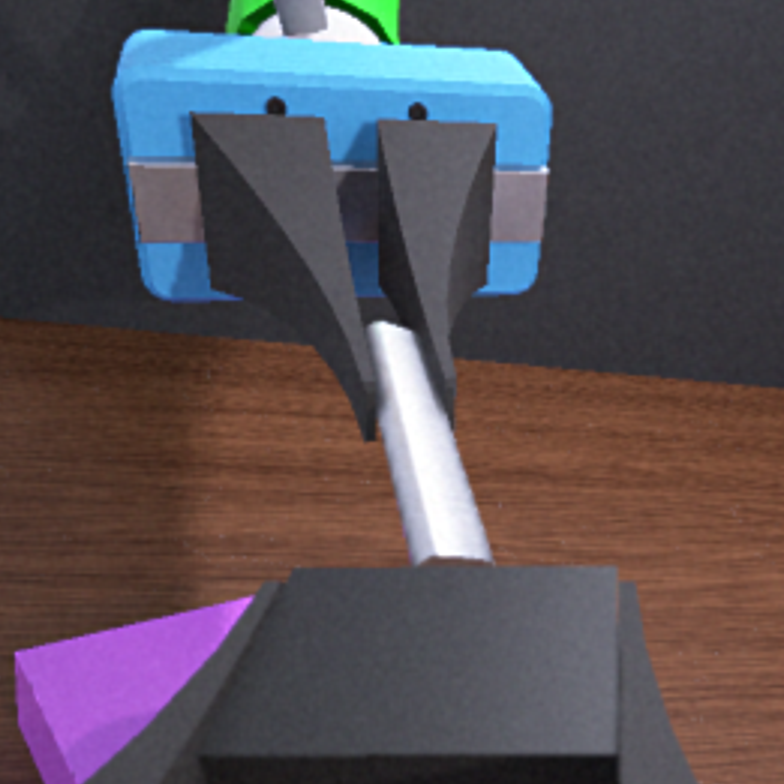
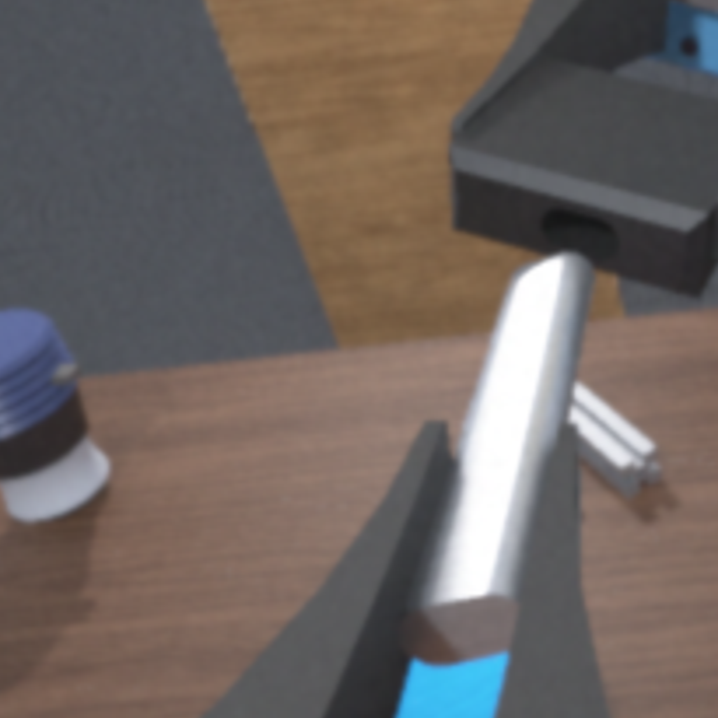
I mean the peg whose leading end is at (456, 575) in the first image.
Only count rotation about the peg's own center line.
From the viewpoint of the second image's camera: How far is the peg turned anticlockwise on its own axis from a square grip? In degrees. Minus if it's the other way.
19

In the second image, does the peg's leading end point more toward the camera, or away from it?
away

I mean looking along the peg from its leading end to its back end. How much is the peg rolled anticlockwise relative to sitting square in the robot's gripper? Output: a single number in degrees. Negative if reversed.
-19

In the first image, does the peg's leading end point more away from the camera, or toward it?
toward
